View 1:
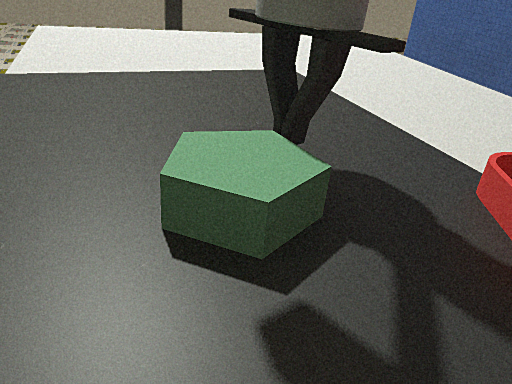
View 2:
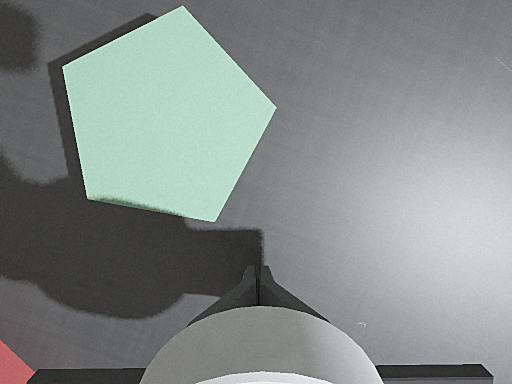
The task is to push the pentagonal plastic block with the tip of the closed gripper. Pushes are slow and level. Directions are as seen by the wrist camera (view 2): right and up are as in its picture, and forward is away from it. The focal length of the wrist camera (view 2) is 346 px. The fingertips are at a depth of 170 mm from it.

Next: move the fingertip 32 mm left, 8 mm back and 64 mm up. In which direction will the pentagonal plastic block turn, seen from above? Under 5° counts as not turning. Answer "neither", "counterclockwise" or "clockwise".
neither

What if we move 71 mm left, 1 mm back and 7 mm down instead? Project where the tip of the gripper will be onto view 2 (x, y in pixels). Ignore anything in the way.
(112, 302)

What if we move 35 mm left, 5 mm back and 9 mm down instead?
(184, 310)
